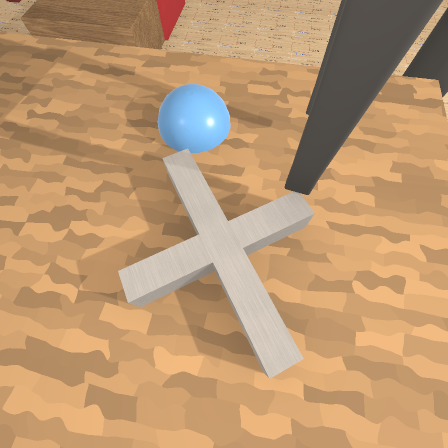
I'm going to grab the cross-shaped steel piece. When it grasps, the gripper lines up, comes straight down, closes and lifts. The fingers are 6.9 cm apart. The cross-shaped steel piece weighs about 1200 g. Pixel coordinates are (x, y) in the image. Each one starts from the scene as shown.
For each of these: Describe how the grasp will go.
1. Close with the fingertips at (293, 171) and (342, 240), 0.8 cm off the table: The fingers miss it, and close on air.
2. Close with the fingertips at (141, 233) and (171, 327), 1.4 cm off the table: It swings in the fingers, since they grip too far from its center of mass.
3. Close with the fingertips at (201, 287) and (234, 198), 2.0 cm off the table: It's held firmly, and lifts cleanly.
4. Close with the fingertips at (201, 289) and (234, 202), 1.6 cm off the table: It's held firmly, and lifts cleanly.
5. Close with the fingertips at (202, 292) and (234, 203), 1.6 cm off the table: It's held firmly, and lifts cleanly.
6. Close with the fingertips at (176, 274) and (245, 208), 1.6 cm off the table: A finger hits the cross-shaped steel piece on the way in.
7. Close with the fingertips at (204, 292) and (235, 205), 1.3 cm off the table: It's held firmly, and lifts cleanly.
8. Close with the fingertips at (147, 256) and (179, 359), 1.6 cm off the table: It swings in the fingers, since they grip too far from its center of mass.
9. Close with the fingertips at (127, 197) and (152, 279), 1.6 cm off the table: A finger hits the cross-shaped steel piece on the way in.
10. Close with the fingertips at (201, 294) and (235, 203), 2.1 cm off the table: It's held firmly, and lifts cleanly.
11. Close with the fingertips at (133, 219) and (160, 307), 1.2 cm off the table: It swings in the fingers, since they grip too far from its center of mass.
